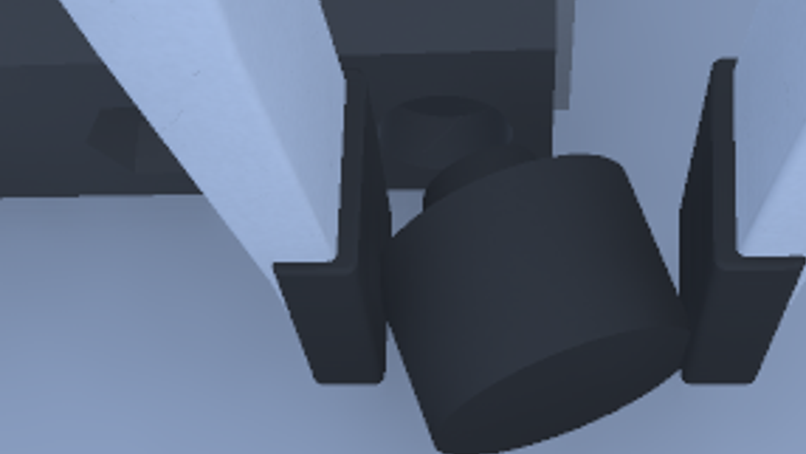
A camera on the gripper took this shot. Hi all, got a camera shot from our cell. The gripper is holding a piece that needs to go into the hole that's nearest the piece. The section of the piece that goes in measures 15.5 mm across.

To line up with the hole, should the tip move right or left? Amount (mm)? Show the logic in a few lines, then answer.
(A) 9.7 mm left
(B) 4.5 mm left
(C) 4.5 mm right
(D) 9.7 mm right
Tip at (478, 180), hole at (444, 134)
Gap along the axis ≈ 5.4 mm
Pushed straight in, it lands at (479, 141)
Its miss has a component of 35.4 px right
Scale that way ≈ 7.95 px/mm
Offset = 35.4 / 7.95 = 4.5 mm
So: B
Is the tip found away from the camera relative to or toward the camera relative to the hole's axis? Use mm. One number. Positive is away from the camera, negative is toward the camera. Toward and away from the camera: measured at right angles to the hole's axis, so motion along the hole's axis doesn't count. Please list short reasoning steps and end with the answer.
Tip at (478, 180), hole at (444, 134)
Gap along the axis ≈ 5.4 mm
Pushed straight in, it lands at (479, 141)
Its miss has a component of 7.1 px away from the camera
Scale that way ≈ 4.37 px/mm
Offset = 7.1 / 4.37 = 1.6 mm
So: 1.6
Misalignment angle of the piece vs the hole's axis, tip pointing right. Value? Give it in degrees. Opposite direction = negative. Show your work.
Tip at (478, 180)
30 mm back along its center line: (563, 393)
If it were straight, that would be at (471, 405)
The difference has a component of 91.6 px right
At about 8.32 px/mm, that's 91.6 / 8.32 = 11.0 mm
Its tail end leans asin(11.0 / 30) = 22° that way, so its tip points left
So: -22
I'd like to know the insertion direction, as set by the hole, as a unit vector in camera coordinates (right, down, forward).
[0.05, -0.97, 0.23]
